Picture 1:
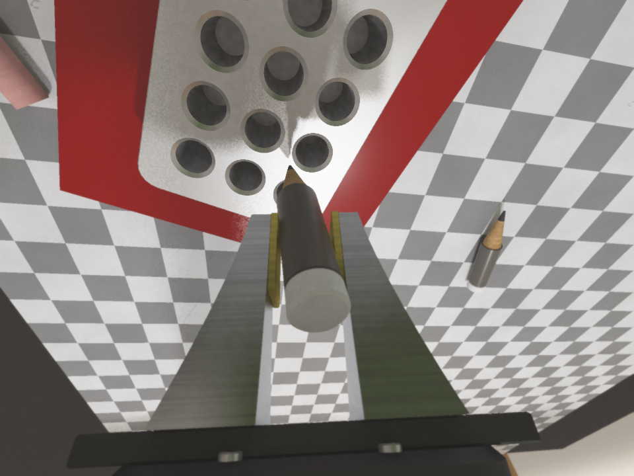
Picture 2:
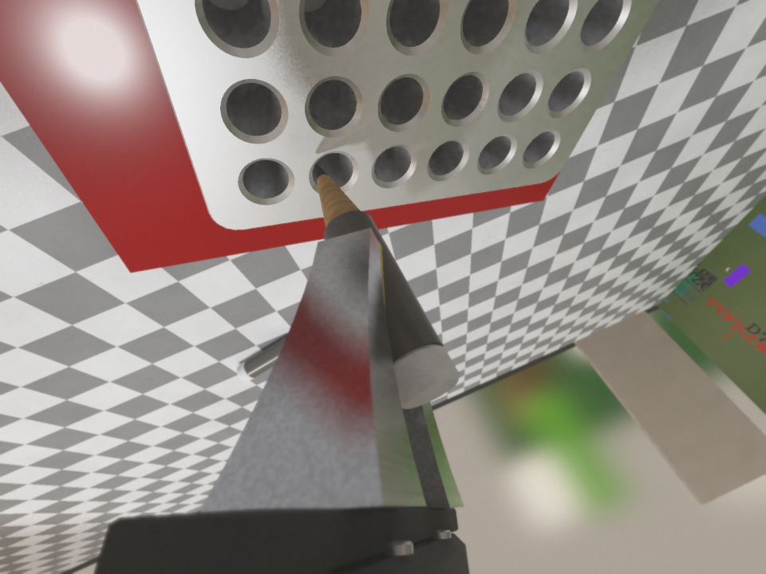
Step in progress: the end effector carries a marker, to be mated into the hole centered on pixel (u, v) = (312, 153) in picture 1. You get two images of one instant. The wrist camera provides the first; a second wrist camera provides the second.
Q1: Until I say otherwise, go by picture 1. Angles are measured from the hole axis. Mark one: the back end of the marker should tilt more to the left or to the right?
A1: left
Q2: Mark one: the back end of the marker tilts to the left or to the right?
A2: right
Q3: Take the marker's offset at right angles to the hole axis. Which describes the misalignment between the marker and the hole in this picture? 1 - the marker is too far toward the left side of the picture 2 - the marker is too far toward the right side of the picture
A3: 1
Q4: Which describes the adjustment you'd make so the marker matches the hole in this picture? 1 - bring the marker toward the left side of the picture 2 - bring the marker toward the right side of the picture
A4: 2
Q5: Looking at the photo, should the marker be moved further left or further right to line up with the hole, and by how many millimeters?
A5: Further right, 12 mm
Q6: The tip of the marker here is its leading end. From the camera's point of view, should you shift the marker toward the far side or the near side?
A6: The near side
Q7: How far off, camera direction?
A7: 3 mm too far from the camera.
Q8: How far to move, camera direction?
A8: 3 mm toward the camera.
